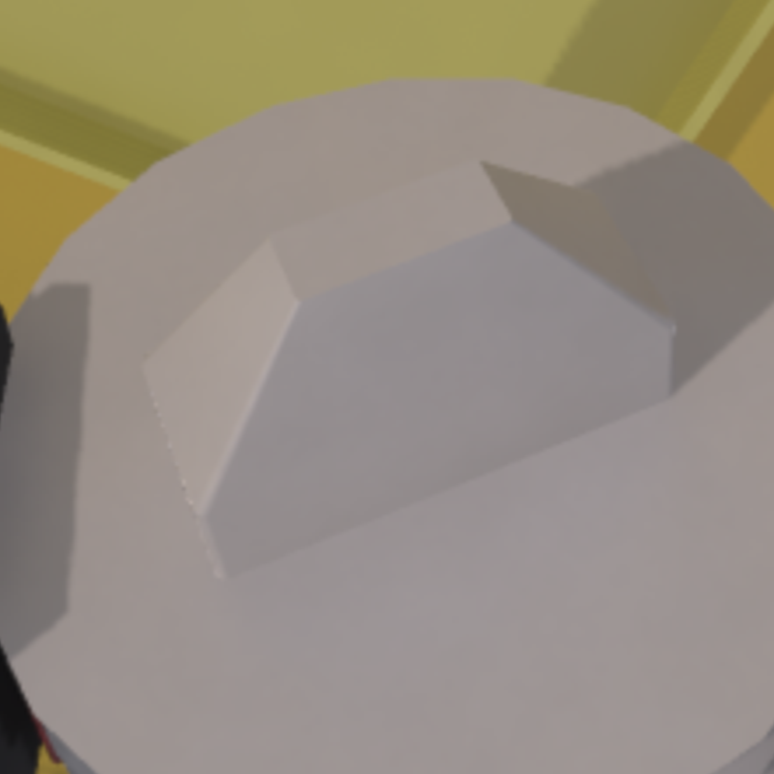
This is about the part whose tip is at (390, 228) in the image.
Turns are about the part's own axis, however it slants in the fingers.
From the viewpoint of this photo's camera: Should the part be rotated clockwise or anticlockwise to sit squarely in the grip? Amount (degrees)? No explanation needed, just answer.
clockwise, 22 deg

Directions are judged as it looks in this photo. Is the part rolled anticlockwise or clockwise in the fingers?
anticlockwise

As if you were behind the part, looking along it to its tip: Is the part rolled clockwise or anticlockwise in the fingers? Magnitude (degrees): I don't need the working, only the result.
clockwise, 22 deg
